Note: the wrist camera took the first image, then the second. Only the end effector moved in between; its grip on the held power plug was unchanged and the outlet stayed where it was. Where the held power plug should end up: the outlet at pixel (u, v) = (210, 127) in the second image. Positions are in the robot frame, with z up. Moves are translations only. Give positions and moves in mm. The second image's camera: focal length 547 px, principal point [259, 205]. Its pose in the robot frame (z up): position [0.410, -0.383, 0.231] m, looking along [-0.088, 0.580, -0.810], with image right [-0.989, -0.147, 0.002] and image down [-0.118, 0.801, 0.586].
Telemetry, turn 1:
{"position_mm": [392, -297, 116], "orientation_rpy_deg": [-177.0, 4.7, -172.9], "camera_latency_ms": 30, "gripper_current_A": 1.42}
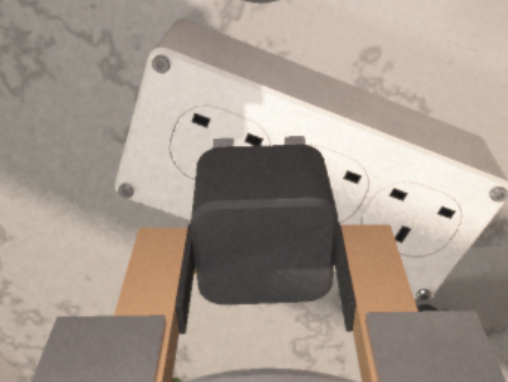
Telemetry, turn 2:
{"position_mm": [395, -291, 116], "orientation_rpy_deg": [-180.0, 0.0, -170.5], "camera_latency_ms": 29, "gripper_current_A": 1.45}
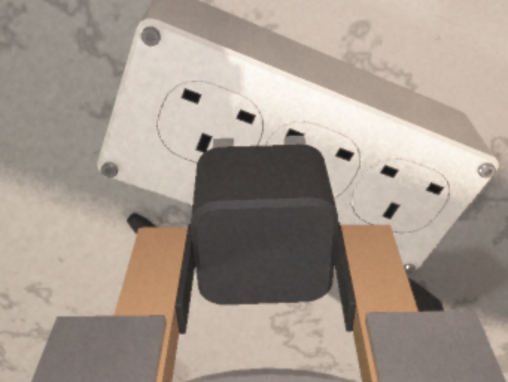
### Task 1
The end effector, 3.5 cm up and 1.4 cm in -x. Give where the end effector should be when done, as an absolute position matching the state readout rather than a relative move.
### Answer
[381, -291, 151]
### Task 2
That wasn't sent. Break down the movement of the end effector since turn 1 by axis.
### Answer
[3, 6, 0]
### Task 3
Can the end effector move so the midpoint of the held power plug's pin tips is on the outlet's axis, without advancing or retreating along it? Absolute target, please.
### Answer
[413, -282, 116]
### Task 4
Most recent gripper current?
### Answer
1.45 A
